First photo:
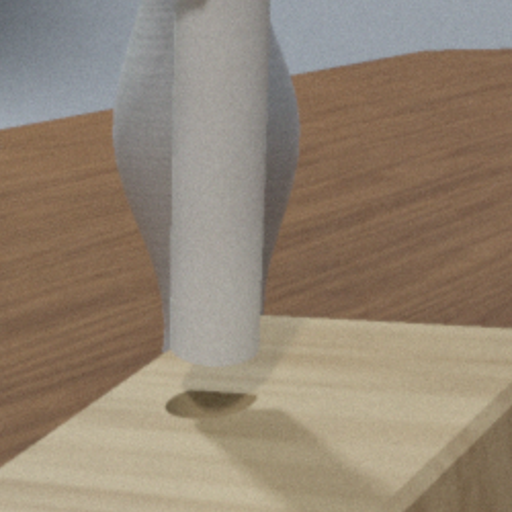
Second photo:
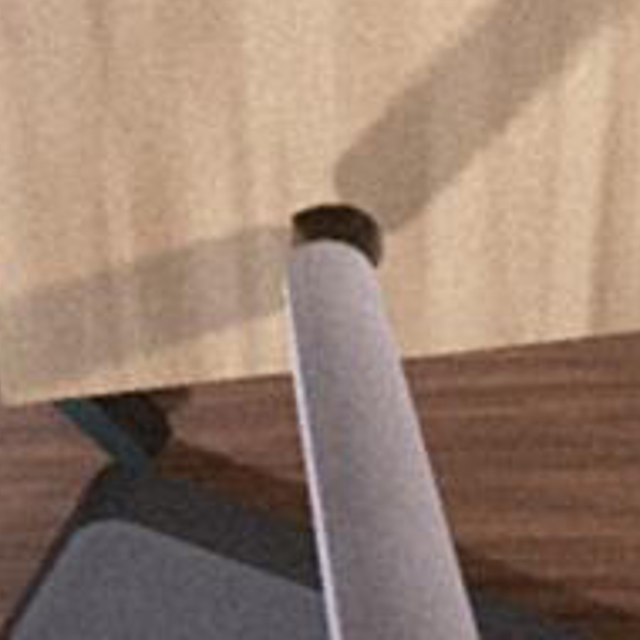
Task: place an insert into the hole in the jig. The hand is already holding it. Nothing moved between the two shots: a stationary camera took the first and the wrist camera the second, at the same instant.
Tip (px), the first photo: (214, 345)
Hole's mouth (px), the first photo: (211, 401)
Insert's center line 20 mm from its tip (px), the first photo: (218, 195)
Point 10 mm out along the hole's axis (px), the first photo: (201, 325)
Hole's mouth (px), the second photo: (326, 250)
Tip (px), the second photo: (319, 295)
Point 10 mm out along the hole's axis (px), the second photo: (333, 324)
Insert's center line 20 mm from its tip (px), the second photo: (346, 434)
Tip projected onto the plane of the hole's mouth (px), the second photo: (315, 245)
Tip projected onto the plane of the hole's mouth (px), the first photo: (221, 398)
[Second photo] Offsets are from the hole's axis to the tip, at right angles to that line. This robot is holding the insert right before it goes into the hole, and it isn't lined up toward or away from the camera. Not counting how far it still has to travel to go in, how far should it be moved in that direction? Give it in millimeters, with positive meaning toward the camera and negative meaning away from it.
-0.9 mm
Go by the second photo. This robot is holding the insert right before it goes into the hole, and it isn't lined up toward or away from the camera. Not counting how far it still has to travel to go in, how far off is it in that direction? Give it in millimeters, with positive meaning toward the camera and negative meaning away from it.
+0.9 mm
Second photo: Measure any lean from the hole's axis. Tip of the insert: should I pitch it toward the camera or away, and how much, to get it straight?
Toward, 11°
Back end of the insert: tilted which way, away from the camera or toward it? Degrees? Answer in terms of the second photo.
Toward the camera, 11°
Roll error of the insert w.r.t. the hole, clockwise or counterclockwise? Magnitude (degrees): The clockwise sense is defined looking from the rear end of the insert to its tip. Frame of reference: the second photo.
1° counterclockwise
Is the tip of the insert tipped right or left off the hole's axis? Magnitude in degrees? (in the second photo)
4° left
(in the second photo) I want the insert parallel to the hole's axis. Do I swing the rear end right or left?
Left
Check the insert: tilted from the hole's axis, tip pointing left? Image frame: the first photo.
Yes
